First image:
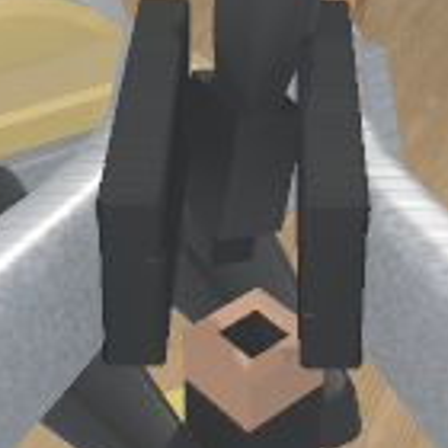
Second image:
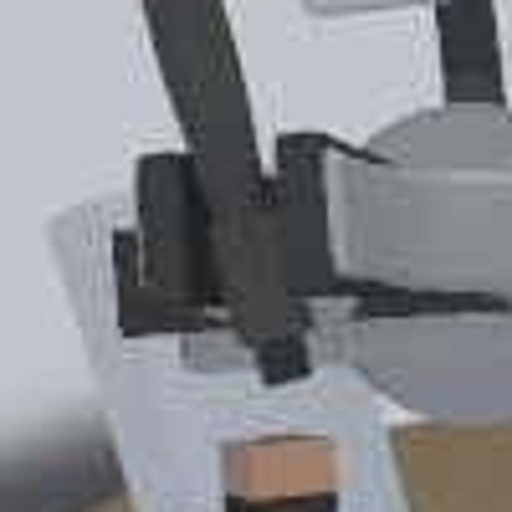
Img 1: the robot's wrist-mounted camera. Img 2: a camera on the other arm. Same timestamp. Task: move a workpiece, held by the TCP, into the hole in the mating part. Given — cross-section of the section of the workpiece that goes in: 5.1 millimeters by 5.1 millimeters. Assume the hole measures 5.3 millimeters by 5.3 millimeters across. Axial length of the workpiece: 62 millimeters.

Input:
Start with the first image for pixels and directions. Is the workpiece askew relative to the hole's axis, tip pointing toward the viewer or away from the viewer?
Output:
Toward
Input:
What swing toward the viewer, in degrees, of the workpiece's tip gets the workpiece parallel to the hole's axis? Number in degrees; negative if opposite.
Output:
-6.8
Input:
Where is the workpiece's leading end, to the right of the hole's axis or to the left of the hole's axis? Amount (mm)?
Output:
Left, 4 mm
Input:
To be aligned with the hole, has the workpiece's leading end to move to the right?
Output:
Yes
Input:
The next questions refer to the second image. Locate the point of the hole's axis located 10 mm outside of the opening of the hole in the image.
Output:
[268, 352]
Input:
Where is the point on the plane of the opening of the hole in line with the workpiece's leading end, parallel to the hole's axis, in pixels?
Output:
[292, 442]
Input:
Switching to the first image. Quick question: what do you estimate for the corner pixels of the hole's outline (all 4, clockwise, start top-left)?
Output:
[217, 332], [255, 309], [290, 335], [251, 359]
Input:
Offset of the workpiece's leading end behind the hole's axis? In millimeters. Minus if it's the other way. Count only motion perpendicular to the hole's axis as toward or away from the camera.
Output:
5
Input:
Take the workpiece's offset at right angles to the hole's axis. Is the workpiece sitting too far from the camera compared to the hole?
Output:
Yes
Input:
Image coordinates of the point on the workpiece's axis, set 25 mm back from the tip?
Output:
[258, 28]
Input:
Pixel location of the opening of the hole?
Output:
[253, 333]
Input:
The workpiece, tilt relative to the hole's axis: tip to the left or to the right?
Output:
Left
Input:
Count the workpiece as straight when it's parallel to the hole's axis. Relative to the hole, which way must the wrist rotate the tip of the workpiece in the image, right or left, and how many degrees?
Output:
Right, 8.9 degrees
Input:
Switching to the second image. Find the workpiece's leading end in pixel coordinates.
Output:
[287, 381]
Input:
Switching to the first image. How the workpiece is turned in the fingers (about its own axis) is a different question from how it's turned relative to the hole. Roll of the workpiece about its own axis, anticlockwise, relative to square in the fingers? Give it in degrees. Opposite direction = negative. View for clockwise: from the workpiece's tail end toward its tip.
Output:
29.5
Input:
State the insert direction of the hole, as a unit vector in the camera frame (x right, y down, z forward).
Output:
[-0.02, 0.92, 0.39]
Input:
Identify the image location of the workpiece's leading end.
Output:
[219, 251]
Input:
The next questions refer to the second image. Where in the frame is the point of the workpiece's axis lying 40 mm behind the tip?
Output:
[189, 31]
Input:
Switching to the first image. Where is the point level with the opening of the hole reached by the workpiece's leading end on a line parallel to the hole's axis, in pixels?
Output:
[219, 304]
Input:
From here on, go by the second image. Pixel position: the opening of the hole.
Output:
[275, 439]
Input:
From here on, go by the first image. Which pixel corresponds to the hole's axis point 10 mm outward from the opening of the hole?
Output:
[254, 253]
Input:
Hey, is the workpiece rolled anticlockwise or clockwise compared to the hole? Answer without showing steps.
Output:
Clockwise
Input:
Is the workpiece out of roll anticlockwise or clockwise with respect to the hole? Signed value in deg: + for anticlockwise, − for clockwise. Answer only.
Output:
-13.8
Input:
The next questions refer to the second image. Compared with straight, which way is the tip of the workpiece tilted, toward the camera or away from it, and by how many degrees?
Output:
Away from the camera, 3.4°
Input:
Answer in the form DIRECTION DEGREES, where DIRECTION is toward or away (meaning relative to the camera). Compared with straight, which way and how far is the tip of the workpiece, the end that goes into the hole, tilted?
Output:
away 3.4
